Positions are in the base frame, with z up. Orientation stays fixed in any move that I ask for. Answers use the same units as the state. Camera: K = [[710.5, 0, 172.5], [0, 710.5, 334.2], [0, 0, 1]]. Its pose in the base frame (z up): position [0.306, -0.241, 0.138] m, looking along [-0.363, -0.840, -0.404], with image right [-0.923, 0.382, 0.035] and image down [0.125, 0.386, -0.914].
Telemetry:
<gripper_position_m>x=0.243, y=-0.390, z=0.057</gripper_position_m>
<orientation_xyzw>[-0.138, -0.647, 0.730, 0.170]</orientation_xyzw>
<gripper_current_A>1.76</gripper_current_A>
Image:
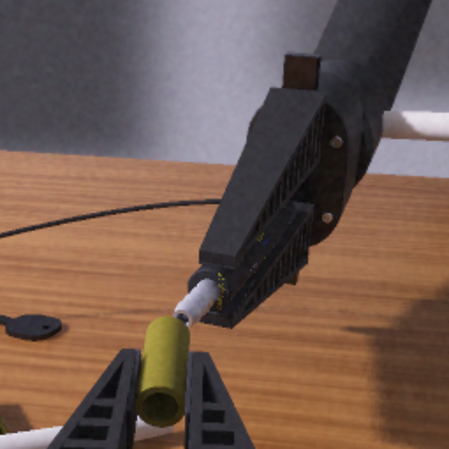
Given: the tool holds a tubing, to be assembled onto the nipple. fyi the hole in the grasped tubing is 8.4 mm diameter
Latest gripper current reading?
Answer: 1.76 A
